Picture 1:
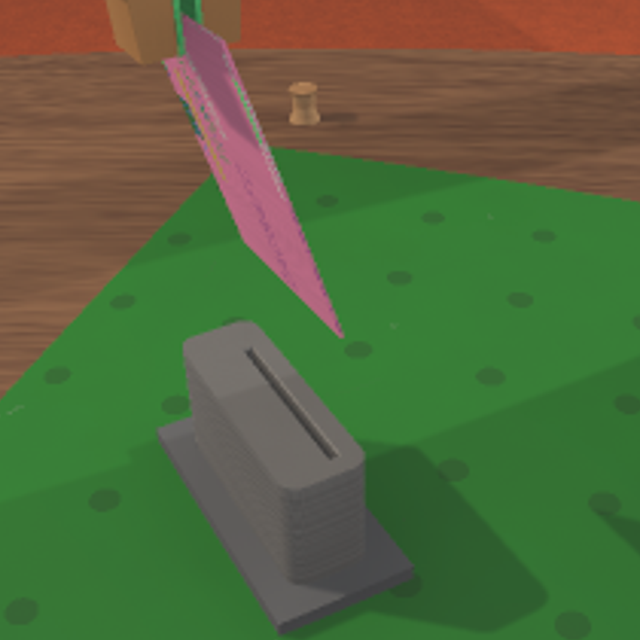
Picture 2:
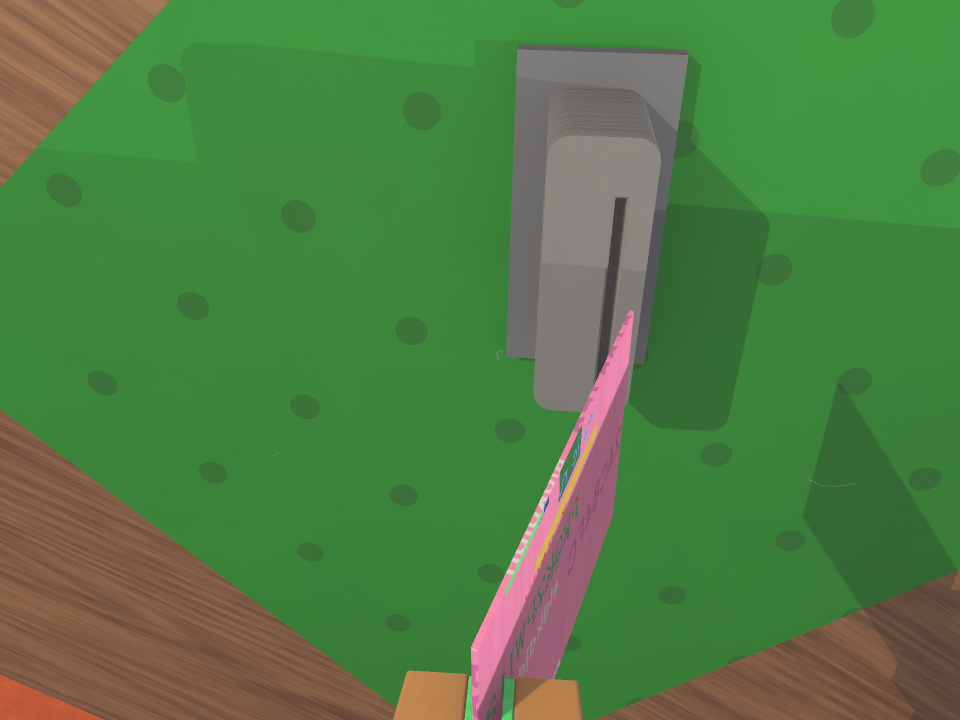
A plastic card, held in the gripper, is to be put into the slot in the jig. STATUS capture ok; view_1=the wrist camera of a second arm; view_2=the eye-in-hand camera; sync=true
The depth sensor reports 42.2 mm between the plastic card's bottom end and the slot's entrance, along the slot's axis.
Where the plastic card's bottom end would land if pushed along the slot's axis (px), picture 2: (610, 320)
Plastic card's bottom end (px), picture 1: (290, 286)

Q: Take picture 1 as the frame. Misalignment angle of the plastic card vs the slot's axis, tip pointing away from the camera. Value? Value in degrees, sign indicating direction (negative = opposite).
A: 7

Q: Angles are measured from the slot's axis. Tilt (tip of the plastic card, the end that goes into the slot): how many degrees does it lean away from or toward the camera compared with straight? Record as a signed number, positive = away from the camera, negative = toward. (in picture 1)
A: 7°
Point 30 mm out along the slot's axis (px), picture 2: (616, 368)
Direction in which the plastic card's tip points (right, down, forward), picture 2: [0.36, -0.51, 0.78]
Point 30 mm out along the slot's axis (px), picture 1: (282, 315)
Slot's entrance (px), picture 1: (288, 399)

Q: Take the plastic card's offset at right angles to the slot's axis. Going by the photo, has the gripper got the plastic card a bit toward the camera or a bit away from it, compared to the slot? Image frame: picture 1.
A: A bit toward the camera, 4.3 mm.
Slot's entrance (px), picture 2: (609, 302)
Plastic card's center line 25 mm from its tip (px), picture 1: (260, 215)

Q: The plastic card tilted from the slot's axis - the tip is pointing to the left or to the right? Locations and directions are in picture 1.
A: Right

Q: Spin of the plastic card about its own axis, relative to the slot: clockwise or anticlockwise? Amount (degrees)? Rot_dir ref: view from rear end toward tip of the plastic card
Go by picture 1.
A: 1° anticlockwise
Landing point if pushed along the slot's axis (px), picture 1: (298, 408)
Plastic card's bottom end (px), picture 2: (620, 420)

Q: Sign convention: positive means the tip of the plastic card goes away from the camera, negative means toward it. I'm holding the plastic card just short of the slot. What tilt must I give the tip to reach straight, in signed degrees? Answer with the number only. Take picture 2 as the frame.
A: -3

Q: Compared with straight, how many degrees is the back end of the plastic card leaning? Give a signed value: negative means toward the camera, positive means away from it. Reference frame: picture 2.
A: -3°
